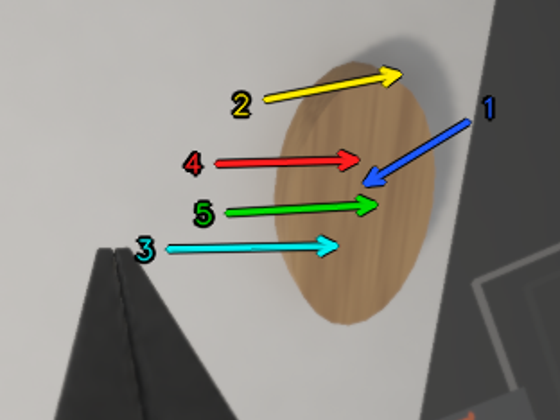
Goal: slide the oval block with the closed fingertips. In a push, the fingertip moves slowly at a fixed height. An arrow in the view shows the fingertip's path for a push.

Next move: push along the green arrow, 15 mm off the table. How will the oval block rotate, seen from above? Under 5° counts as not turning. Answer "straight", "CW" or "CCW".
straight
